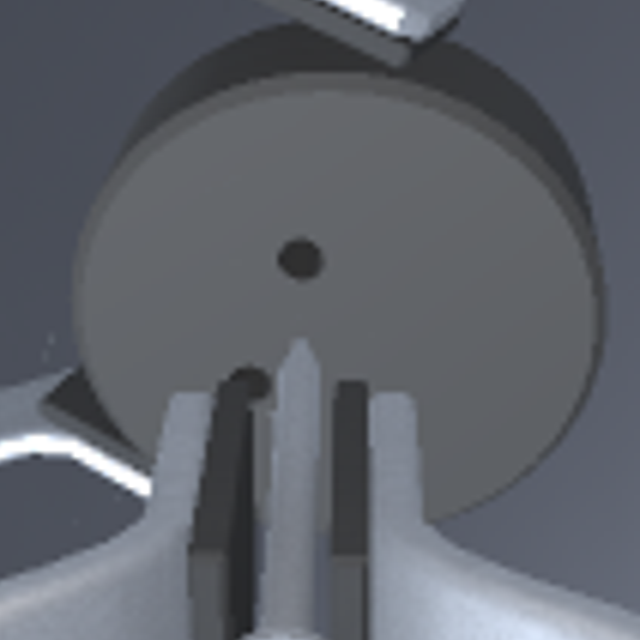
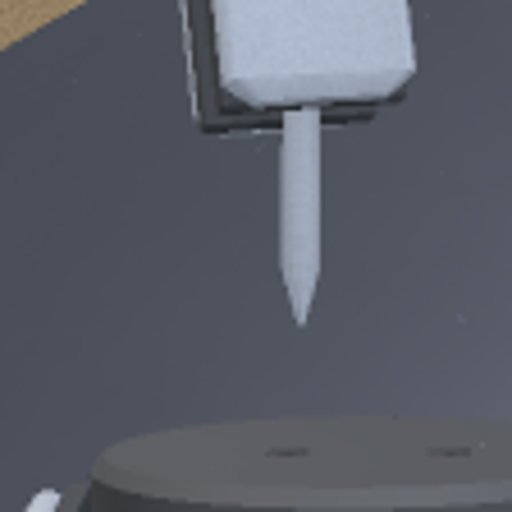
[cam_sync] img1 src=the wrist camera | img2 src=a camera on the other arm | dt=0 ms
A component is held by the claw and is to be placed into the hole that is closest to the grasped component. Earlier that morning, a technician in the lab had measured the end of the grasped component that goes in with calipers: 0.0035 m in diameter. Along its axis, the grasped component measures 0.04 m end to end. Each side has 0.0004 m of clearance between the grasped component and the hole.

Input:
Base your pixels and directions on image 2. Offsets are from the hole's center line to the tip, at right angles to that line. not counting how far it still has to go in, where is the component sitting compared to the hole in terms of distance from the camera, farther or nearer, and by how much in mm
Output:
farther, 1.4 mm
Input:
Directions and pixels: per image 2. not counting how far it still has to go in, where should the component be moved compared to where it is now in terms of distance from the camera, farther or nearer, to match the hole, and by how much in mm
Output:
nearer, 1.4 mm
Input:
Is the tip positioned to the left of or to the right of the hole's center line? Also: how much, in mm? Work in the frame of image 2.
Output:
right, 1.3 mm
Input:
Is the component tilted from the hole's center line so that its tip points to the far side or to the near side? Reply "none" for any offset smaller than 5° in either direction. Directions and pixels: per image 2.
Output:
none
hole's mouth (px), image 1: (301, 259)
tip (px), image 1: (301, 340)
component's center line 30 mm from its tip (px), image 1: (289, 573)
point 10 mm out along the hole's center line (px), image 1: (291, 314)
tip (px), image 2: (300, 326)
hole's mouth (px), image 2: (288, 452)
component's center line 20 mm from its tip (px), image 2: (301, 114)
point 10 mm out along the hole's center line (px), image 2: (286, 343)
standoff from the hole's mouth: 11.6 mm
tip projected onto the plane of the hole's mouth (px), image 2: (302, 450)
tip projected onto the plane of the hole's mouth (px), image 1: (312, 275)
